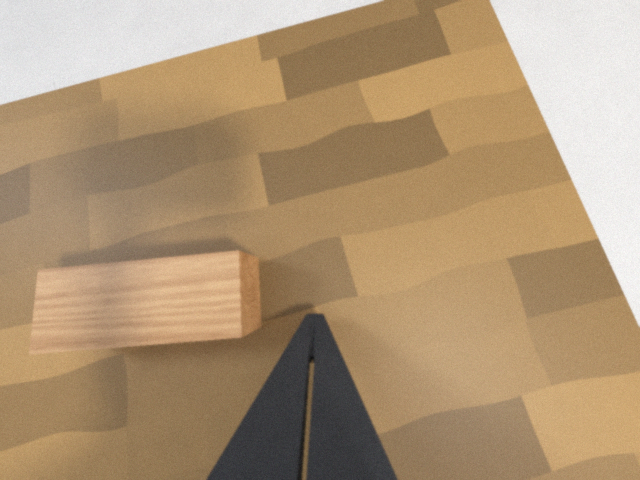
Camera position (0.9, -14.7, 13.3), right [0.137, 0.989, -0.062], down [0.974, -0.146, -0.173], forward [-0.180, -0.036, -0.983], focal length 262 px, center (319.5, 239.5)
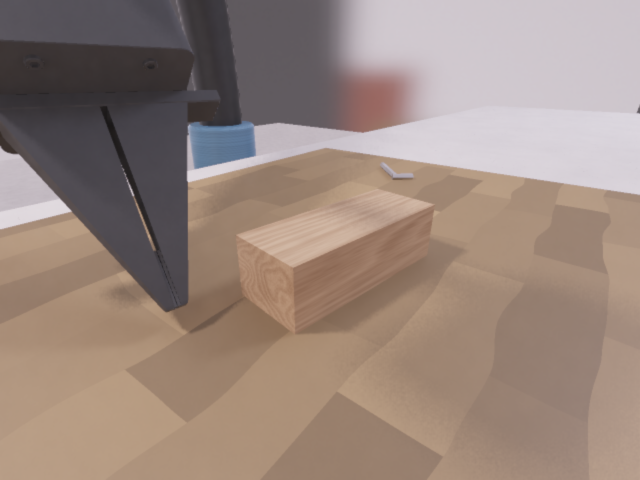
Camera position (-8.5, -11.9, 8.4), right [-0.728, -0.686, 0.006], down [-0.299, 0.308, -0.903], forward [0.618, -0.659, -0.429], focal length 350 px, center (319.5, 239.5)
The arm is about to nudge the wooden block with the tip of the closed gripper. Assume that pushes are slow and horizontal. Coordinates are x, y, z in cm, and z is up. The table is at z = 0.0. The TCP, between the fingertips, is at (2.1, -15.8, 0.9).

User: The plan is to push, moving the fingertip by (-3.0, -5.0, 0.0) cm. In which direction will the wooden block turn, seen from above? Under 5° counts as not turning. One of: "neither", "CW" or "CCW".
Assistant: CCW

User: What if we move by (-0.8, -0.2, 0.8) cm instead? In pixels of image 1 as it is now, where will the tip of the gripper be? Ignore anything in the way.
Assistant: (306, 300)
